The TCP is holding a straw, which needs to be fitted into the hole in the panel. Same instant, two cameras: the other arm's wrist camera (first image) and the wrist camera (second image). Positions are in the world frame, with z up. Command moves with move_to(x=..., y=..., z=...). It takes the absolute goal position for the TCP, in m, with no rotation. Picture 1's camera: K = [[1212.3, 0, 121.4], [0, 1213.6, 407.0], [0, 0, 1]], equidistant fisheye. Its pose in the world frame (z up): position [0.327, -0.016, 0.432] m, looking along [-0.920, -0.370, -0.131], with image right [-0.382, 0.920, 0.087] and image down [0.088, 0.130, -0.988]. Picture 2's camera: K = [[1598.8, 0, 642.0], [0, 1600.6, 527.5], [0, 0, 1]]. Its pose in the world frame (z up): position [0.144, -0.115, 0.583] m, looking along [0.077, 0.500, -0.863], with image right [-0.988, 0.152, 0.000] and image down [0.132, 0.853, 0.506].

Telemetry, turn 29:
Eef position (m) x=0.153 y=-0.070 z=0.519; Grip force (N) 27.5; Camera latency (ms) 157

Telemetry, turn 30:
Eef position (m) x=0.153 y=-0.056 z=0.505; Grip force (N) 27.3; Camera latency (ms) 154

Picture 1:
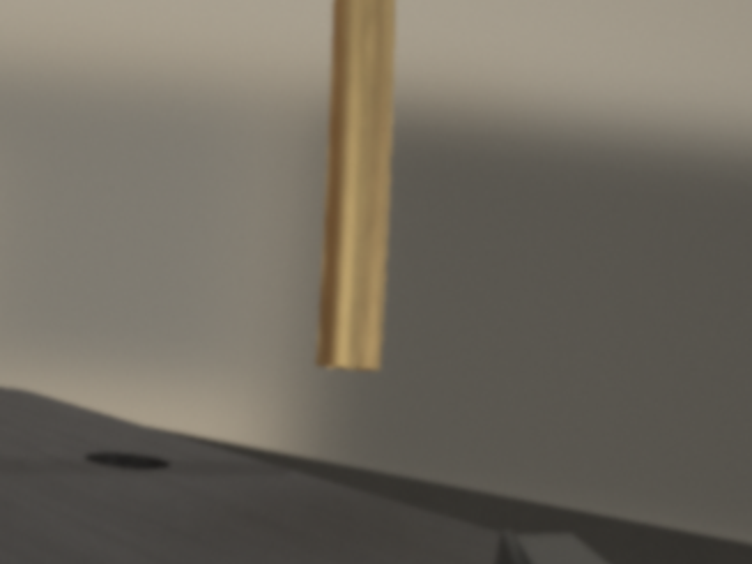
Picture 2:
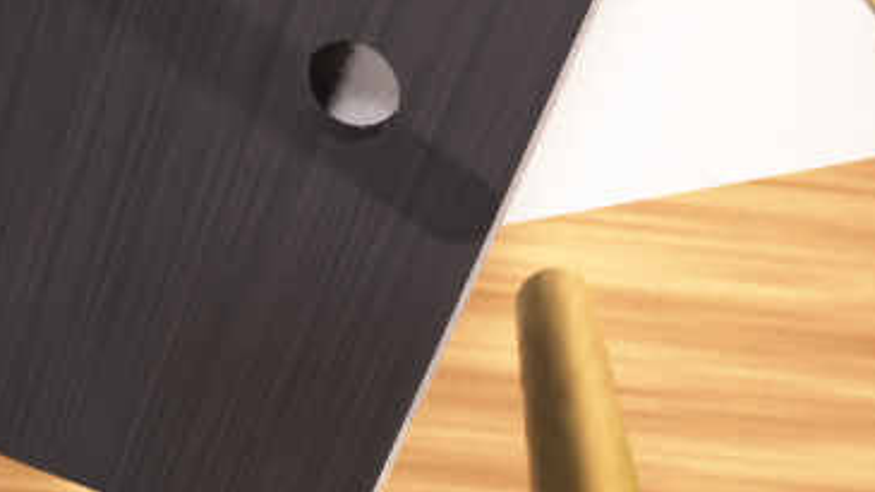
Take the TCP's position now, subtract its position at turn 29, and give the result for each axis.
x=0.000 y=0.014 z=-0.014
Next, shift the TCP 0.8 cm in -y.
move_to(x=0.153, y=-0.064, z=0.505)
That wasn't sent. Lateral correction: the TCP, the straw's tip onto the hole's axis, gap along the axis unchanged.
move_to(x=0.173, y=-0.079, z=0.505)
